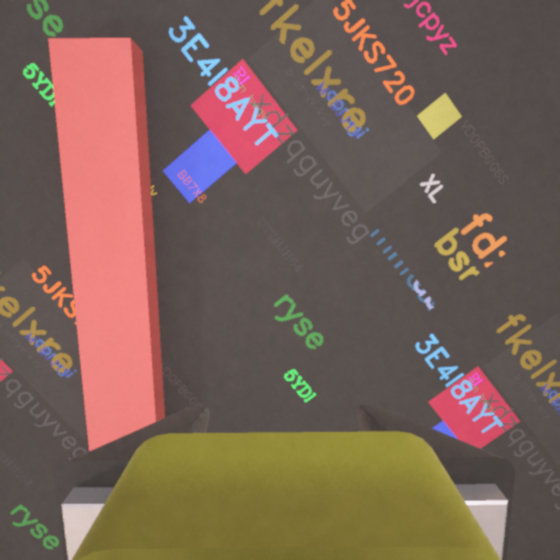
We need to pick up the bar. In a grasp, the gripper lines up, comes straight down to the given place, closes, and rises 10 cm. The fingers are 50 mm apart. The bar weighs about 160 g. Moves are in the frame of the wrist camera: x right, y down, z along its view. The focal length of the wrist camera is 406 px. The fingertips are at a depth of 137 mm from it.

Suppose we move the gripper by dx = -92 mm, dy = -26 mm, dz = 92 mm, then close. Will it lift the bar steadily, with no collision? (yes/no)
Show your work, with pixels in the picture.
Open fingertips: (74, 314) and (163, 313)
Their height above the table: 6 mm
Way in: clear.
The fingers overlap it by 11 mm from their tips.
Width at the pads: 38 mm
Once gripped, the pads press on it head-on.
Weight: about 160 g
Center of mass: (118, 310), 3 mm horizontally from the middle of where it's gripped
The pads can hold that.
Answer: yes
